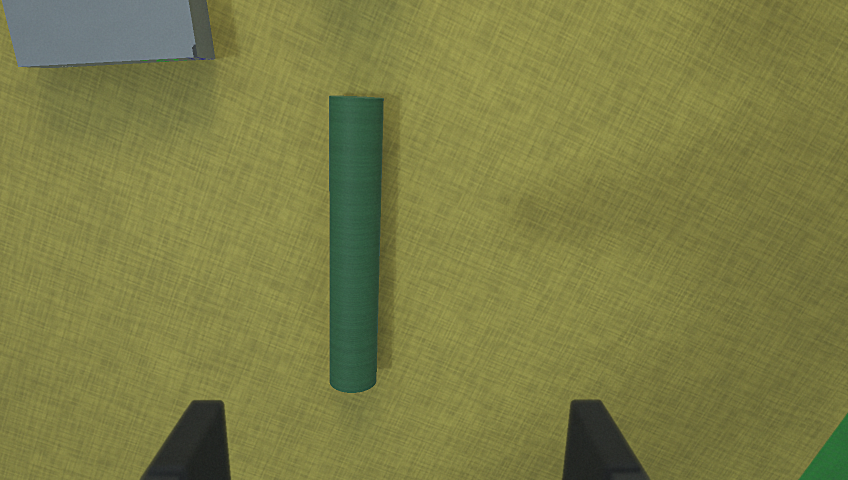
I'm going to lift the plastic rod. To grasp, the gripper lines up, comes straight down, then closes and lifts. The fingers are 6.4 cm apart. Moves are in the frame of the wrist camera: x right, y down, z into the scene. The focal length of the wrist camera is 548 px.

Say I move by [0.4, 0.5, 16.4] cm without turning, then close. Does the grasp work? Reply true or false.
false
